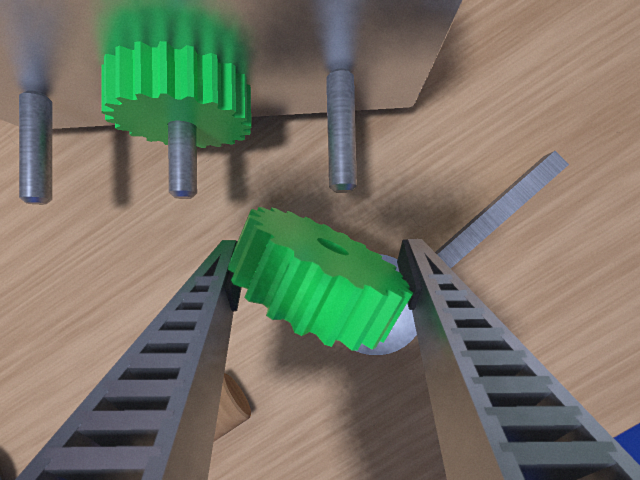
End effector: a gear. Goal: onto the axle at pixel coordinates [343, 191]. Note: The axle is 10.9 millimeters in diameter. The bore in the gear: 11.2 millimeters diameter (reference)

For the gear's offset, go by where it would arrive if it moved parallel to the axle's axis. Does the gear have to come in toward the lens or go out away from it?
out

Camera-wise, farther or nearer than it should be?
Nearer

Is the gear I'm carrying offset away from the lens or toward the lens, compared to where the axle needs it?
It's offset toward the lens.

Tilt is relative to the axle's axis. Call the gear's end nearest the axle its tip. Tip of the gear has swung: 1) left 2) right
2

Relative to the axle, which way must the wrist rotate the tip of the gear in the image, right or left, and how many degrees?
Left, 27 degrees

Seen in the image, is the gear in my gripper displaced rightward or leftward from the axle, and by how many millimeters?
Leftward, 4.0 mm

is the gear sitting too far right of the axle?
no

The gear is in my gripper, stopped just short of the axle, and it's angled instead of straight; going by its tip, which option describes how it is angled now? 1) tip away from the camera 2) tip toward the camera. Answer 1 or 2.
2

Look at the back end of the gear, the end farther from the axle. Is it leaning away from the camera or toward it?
Away
